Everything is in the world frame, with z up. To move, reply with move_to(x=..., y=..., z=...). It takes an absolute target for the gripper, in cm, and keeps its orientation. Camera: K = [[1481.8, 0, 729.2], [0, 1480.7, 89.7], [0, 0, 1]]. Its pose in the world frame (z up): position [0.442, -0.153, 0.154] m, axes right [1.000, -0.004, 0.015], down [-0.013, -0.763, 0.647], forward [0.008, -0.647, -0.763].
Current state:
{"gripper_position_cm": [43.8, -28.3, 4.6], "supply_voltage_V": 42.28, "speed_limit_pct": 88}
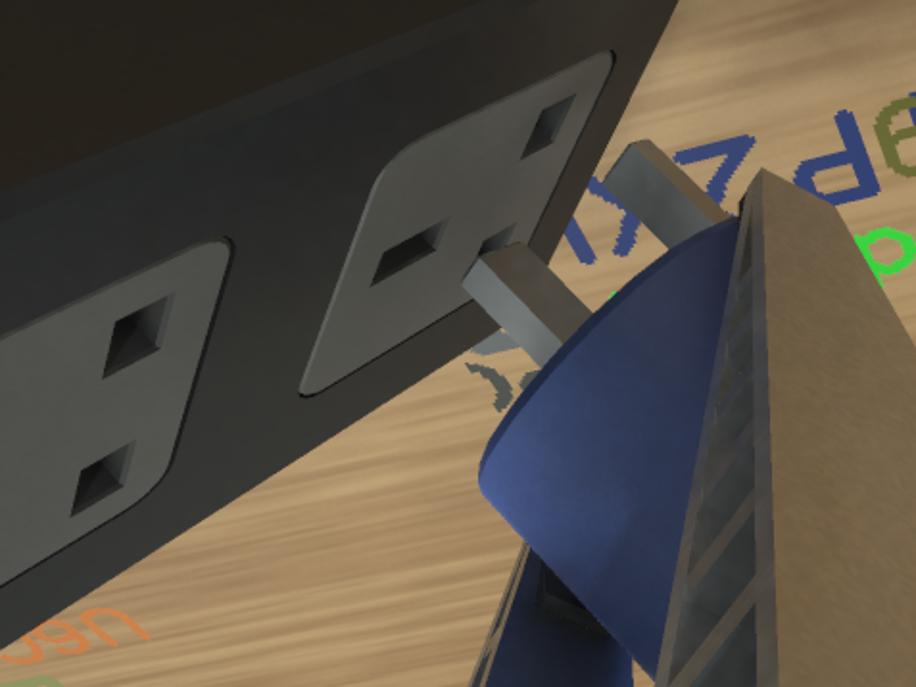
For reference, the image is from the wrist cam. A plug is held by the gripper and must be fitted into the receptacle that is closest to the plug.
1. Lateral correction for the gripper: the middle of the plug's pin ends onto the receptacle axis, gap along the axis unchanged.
move_to(x=43.5, y=-28.3, z=4.9)

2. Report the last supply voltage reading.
42.28 V
